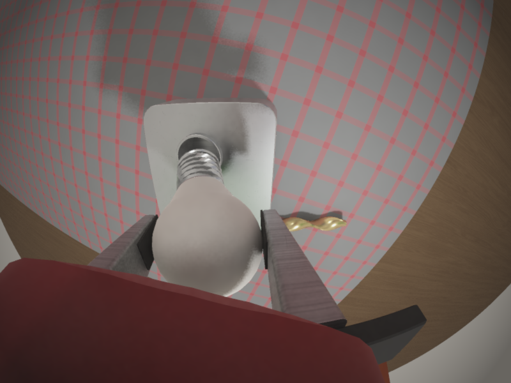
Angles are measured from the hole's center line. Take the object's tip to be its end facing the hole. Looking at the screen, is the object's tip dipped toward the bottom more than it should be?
No
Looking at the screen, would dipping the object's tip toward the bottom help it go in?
Yes
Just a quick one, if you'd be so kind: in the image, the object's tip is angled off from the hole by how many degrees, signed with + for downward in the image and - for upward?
-14°
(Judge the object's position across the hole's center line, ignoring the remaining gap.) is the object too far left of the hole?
no
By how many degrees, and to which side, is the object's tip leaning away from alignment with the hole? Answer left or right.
21 degrees, left
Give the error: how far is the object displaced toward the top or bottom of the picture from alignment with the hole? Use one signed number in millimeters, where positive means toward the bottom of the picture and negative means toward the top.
+3.1 mm
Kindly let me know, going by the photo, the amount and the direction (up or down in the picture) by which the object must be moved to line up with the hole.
Up, 3.1 mm
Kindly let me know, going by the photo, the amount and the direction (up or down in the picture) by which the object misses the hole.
Down, 3.1 mm
